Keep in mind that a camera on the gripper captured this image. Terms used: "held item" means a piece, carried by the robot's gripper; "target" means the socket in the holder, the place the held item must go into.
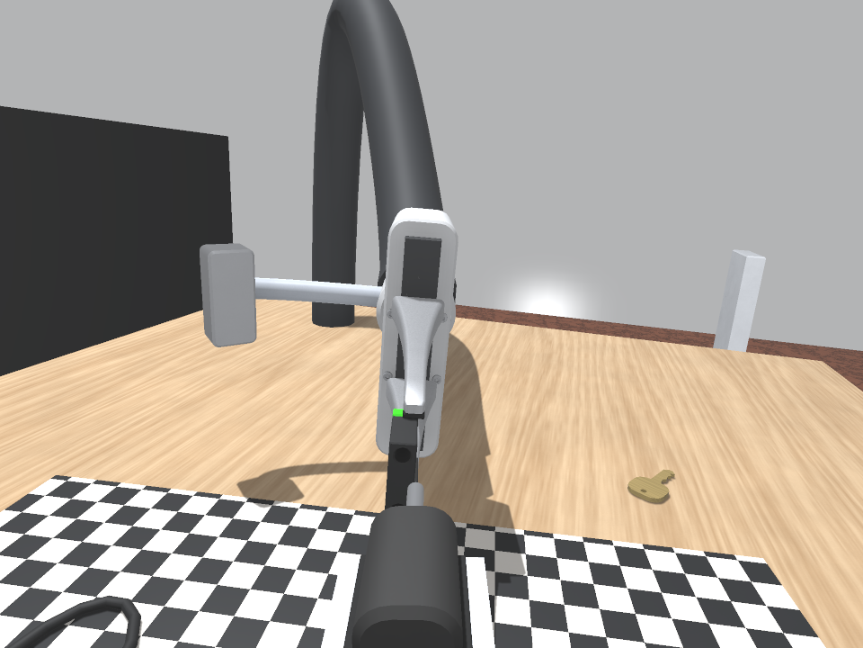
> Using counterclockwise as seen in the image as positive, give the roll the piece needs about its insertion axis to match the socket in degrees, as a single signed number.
-4.8
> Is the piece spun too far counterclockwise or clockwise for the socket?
Counterclockwise
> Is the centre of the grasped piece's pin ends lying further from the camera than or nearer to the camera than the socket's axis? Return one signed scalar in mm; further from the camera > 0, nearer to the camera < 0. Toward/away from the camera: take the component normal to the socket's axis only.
0.6
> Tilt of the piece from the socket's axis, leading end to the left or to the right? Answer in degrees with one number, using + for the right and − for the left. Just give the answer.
1.3
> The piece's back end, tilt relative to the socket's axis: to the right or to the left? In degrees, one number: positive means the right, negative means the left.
-1.3
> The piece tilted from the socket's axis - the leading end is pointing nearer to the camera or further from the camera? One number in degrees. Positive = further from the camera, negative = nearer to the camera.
-0.2
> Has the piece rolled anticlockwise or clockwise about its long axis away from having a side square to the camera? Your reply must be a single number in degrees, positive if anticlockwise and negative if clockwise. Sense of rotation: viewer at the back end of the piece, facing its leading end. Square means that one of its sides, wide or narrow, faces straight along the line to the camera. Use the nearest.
3.0
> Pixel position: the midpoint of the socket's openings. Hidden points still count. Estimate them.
(400,484)
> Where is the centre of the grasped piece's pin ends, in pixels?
(416,518)
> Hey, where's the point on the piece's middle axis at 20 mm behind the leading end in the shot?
(413,572)
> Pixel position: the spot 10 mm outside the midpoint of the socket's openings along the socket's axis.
(398,504)
